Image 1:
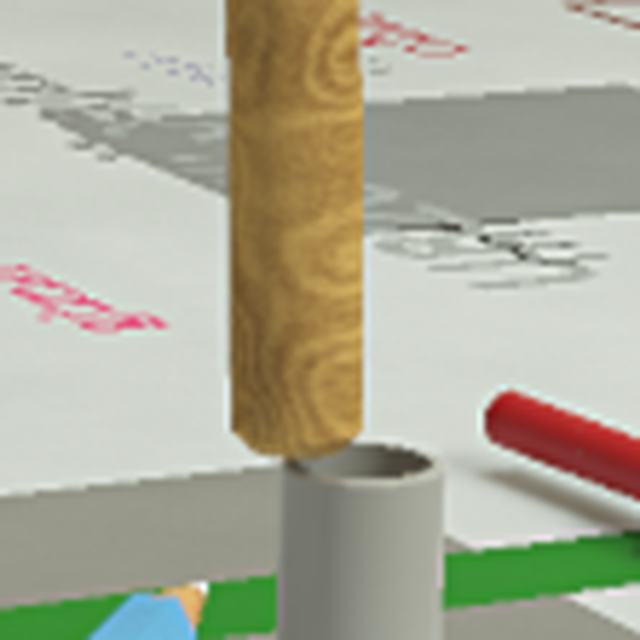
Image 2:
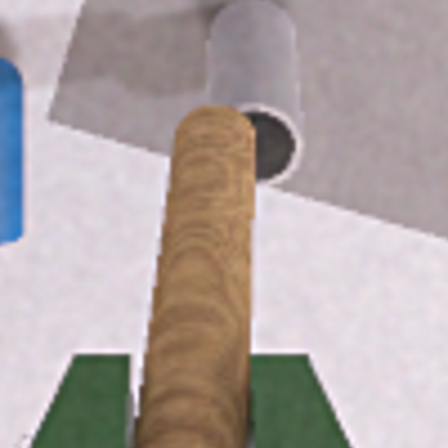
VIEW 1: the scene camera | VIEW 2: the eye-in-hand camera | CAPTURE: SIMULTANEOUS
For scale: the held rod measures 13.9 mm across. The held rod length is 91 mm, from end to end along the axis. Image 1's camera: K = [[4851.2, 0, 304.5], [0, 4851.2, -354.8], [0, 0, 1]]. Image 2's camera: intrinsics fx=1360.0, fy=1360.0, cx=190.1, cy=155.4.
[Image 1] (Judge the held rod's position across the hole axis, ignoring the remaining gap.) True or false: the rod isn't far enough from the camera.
True

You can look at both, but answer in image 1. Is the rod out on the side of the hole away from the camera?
No

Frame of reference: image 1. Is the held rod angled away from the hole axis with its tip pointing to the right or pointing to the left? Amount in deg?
Right, 2 degrees

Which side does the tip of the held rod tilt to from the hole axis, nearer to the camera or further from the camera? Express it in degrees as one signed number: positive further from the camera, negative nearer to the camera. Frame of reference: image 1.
0
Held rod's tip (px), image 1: [297, 447]
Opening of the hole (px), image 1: [363, 461]
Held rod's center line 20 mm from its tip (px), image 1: [295, 256]
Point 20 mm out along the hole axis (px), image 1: [368, 272]
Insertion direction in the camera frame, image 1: [-0.03, 1.00, 0.09]
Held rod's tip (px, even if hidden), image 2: [215, 135]
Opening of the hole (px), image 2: [253, 147]
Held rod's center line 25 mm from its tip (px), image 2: [209, 209]
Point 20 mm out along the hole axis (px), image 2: [254, 208]
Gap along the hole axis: 2 mm
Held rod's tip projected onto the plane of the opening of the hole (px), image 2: [215, 130]
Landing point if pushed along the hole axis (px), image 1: [296, 465]

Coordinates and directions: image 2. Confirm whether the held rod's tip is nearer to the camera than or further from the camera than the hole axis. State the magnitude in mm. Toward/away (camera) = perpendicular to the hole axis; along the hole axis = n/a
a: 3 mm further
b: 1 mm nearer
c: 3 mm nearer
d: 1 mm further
c
